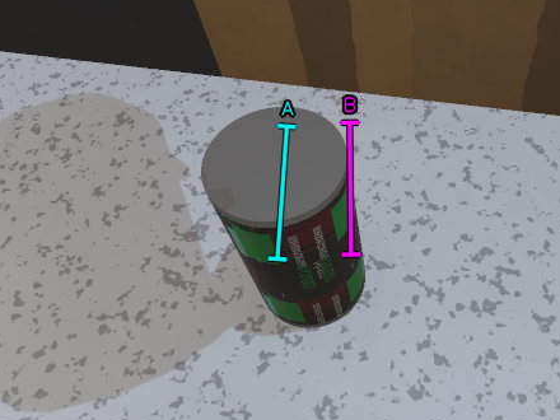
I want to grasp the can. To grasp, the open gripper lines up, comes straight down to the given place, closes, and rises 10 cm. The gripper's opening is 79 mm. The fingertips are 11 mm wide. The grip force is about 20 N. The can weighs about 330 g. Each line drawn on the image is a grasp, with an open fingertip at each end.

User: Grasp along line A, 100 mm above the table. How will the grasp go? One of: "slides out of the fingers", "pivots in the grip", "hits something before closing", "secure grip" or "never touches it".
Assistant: secure grip
